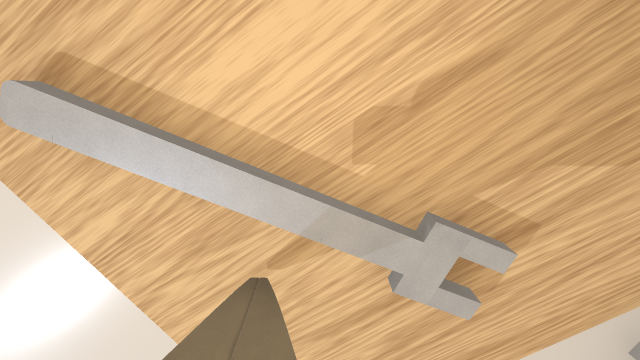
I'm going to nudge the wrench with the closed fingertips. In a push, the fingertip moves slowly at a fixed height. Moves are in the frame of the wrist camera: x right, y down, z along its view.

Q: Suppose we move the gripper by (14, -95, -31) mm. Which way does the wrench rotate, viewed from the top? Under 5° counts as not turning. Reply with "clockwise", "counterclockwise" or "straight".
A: clockwise
